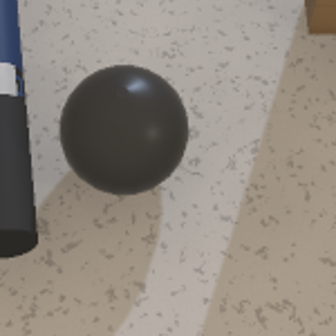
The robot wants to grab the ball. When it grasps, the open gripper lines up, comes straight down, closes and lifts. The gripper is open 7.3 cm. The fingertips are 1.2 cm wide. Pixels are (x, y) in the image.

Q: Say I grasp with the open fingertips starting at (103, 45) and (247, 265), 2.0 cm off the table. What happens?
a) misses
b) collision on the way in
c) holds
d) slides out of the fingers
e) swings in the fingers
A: c
